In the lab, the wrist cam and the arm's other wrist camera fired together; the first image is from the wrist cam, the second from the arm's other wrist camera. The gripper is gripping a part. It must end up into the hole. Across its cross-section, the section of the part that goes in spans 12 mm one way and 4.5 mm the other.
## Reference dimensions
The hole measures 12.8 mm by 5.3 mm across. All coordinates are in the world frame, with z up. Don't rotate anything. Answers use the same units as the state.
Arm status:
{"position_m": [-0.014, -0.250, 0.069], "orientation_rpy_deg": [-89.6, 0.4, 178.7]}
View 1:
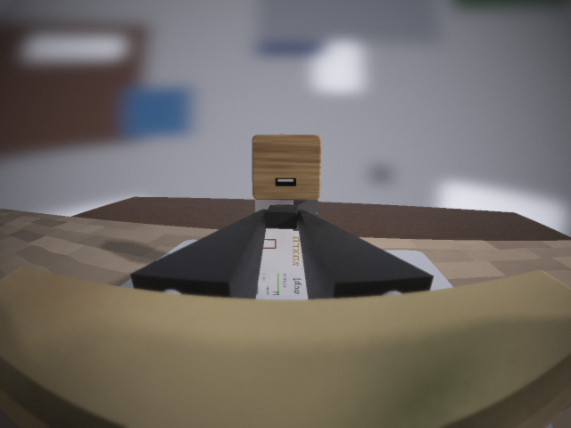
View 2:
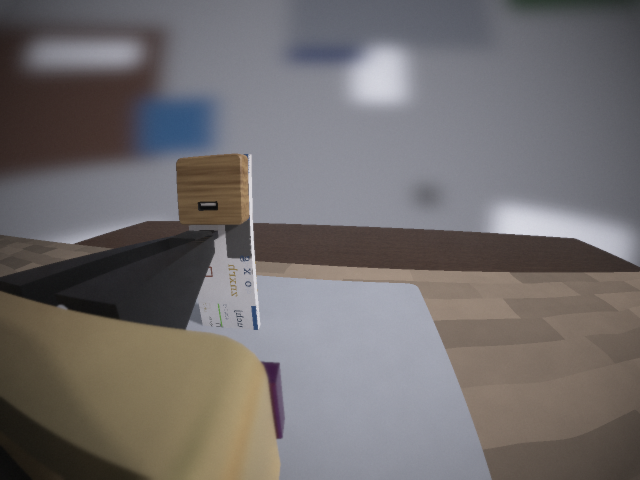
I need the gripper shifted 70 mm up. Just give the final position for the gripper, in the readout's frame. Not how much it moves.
[-0.014, -0.250, 0.139]
